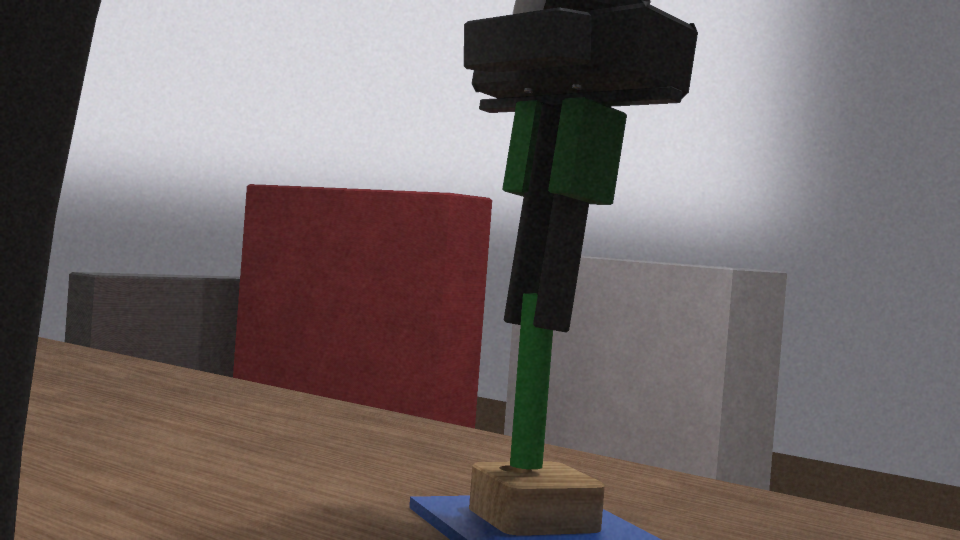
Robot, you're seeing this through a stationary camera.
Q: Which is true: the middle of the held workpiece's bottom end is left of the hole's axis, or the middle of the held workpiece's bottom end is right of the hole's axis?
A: Right
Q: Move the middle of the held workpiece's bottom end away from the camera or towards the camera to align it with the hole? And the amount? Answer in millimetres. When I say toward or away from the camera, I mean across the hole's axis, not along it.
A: Unclear from this view: probably between 4.0 mm away and 15.0 mm away. I'd look again from closer, or from another side.
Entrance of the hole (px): (515, 469)
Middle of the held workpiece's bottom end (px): (526, 465)
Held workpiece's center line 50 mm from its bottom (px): (533, 367)
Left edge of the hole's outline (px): (499, 467)
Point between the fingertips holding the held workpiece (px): (535, 327)
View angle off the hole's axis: 78 degrees
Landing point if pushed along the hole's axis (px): (525, 472)
